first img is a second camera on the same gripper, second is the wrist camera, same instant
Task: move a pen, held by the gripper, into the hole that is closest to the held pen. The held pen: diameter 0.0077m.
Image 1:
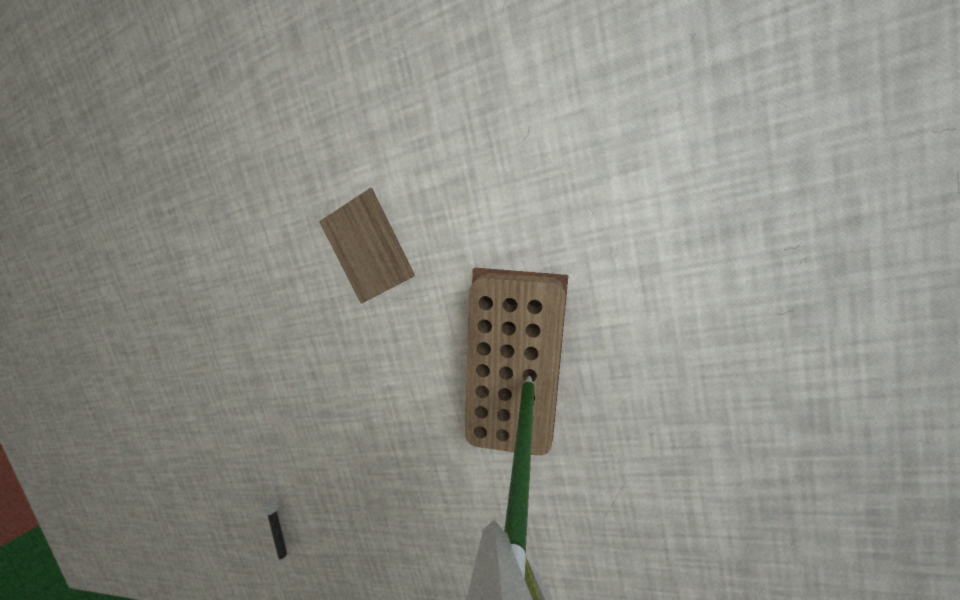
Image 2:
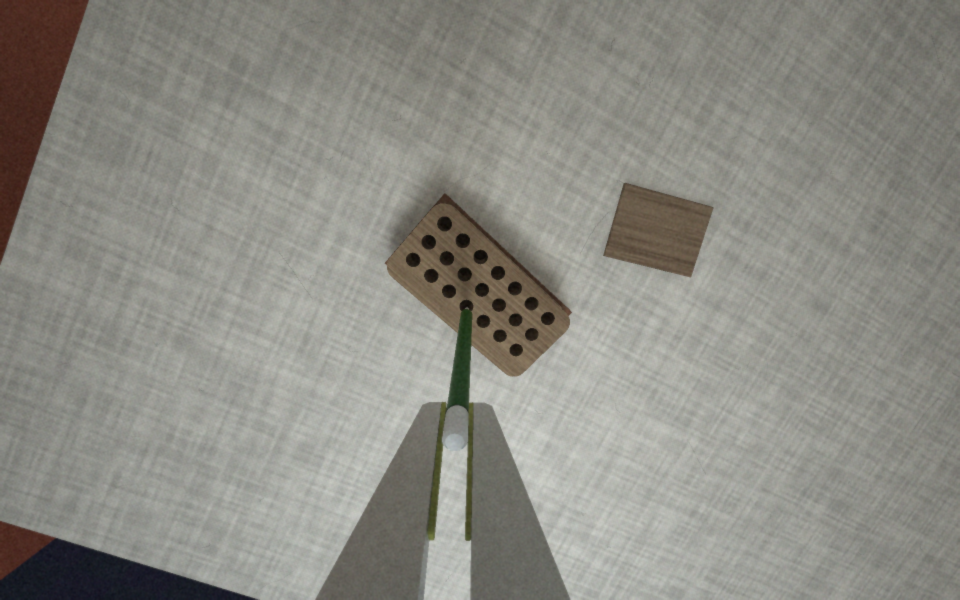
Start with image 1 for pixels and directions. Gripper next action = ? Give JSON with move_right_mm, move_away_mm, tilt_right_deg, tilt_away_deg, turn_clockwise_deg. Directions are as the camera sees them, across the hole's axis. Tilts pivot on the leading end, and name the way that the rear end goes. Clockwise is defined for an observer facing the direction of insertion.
{"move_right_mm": 0.1, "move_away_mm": 0.7, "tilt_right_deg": 0, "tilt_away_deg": 0, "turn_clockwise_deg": 0}
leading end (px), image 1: (529, 374)
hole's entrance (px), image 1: (529, 375)
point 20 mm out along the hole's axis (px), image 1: (528, 389)
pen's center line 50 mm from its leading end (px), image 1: (526, 413)
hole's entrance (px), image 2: (466, 306)
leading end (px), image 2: (467, 307)
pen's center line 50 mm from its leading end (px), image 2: (464, 331)
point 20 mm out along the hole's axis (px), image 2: (465, 314)
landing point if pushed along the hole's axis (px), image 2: (467, 307)
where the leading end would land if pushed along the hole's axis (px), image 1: (529, 374)
